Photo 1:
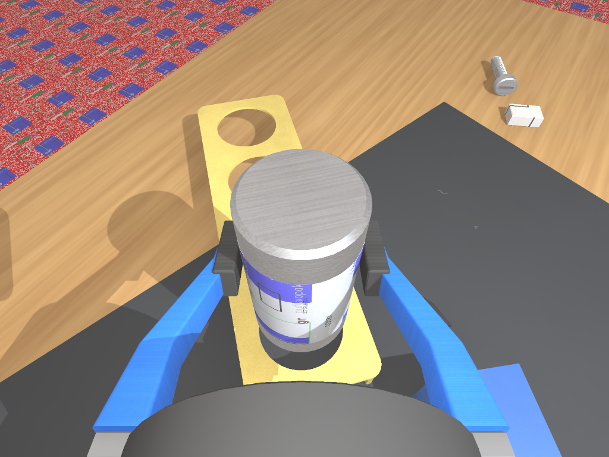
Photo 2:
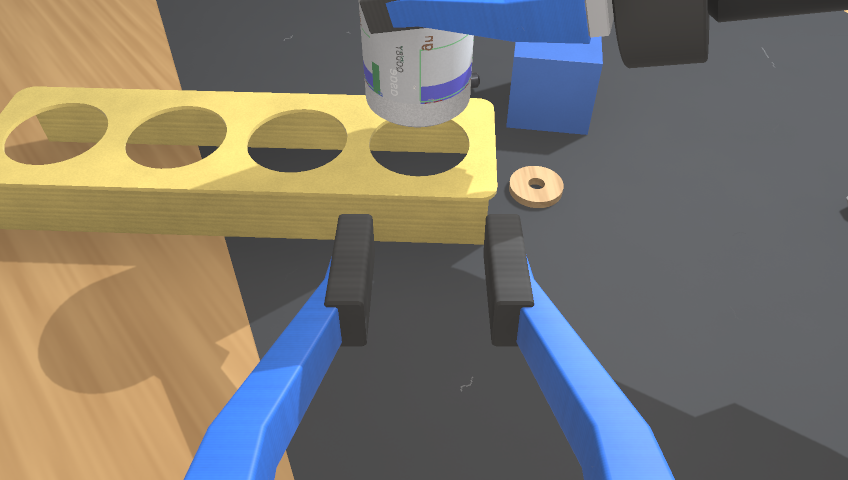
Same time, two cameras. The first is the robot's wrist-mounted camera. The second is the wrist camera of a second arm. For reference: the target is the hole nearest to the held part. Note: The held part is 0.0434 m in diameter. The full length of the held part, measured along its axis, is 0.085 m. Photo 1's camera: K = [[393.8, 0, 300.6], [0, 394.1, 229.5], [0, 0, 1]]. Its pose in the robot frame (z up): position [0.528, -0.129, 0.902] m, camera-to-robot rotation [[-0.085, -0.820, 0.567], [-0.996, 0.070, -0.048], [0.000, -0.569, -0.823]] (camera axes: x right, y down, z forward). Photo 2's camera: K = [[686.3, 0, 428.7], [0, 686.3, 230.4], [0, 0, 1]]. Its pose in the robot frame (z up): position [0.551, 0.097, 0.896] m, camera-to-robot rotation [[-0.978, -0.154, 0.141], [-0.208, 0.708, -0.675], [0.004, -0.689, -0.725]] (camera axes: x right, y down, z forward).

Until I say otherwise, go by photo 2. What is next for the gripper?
It's lined up and straight, so guide it straight in.
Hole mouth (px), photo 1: [301, 327]
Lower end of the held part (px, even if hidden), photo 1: [301, 308]
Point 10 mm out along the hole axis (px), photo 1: [301, 320]
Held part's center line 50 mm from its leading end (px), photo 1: [301, 254]
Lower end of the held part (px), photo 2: [418, 98]
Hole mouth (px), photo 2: [419, 142]
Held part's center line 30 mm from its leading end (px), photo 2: [417, 33]
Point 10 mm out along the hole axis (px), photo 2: [419, 124]
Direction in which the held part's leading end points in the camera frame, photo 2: [0.00, 0.69, 0.72]
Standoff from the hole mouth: 23.7 mm
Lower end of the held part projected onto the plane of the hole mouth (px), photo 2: [418, 142]
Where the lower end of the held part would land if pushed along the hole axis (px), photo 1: [301, 326]
